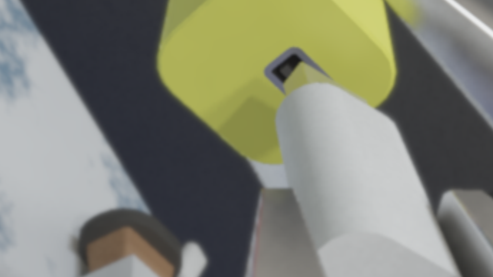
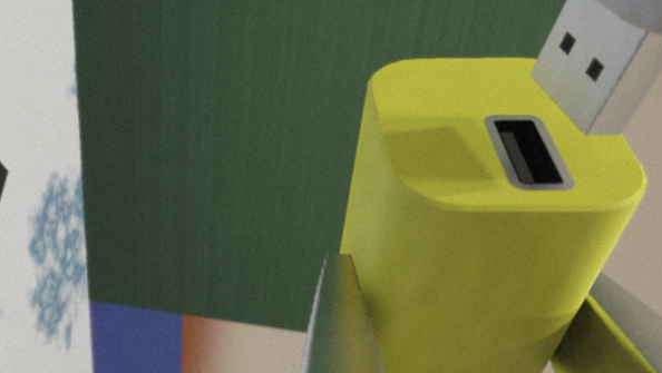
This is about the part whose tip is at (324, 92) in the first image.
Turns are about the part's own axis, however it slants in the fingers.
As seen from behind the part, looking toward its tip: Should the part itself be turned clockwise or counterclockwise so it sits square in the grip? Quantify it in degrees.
30 deg counterclockwise
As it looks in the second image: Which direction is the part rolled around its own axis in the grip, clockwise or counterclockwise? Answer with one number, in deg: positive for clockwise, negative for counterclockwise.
30
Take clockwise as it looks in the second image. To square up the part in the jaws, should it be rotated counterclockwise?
Yes
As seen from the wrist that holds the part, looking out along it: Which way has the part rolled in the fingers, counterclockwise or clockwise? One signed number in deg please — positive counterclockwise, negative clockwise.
-30
